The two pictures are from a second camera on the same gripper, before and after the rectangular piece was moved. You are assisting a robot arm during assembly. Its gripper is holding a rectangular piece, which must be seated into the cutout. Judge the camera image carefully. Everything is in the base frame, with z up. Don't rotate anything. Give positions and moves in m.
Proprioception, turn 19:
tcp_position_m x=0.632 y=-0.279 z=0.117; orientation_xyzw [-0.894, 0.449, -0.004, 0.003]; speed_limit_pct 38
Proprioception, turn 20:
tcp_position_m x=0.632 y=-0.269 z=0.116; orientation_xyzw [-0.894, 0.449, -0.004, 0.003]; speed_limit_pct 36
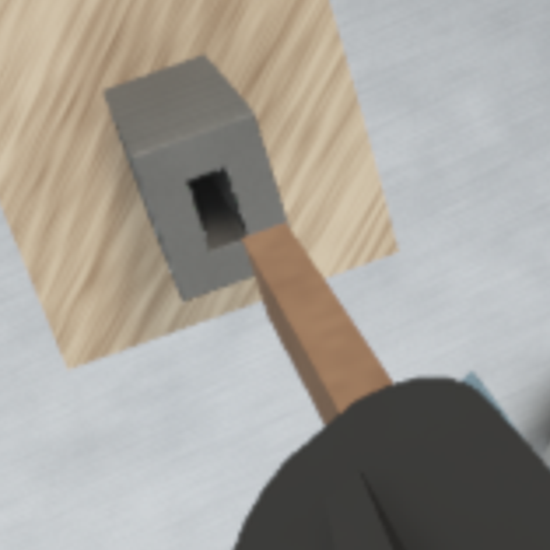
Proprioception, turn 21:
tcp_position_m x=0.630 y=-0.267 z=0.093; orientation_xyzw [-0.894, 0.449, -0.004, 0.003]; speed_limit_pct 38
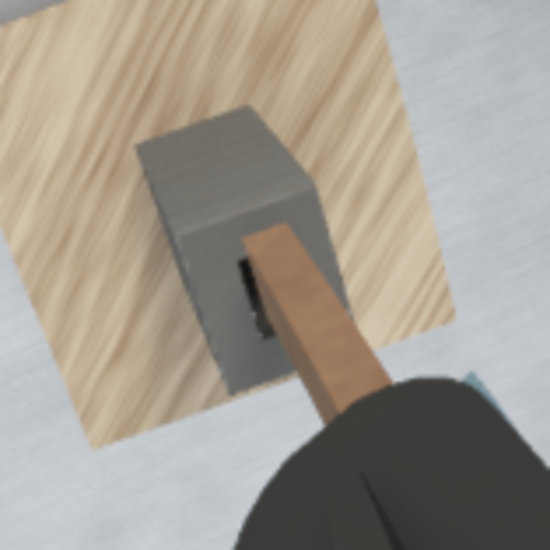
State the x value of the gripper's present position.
0.630 m
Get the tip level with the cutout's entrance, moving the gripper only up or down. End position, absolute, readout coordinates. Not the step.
x=0.630 y=-0.267 z=0.088
